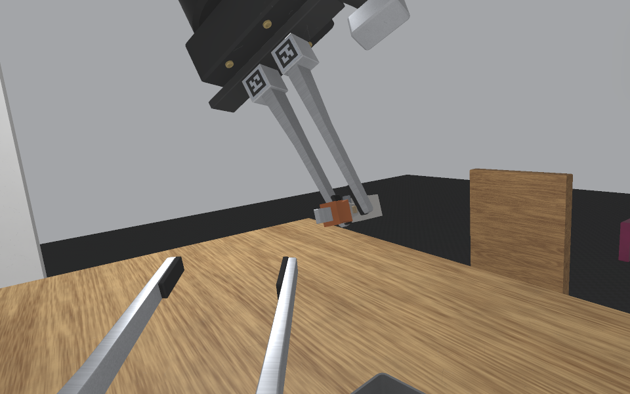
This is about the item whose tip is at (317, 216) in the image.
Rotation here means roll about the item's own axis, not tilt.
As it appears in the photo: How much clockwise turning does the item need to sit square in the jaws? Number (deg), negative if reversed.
-18
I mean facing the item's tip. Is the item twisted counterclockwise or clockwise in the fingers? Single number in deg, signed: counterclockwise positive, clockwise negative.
-18
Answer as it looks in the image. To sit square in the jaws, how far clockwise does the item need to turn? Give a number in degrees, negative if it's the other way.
-18
